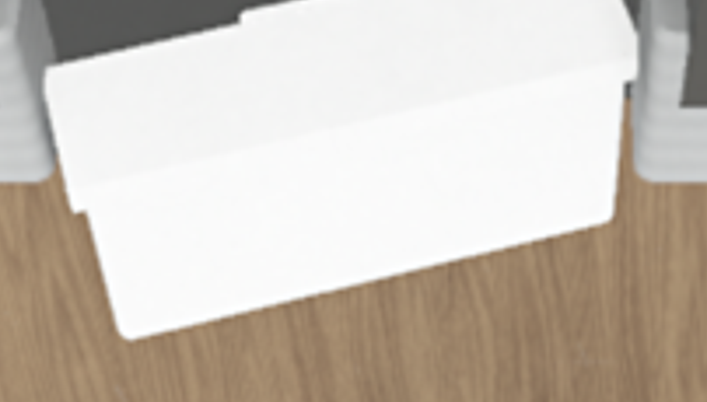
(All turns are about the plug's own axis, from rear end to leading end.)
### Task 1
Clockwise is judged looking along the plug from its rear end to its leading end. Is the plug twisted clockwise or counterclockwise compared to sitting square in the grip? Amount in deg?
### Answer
counterclockwise, 16°
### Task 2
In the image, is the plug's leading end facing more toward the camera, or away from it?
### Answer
away
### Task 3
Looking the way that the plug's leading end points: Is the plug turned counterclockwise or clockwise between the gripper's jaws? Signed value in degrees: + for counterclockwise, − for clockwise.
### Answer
16
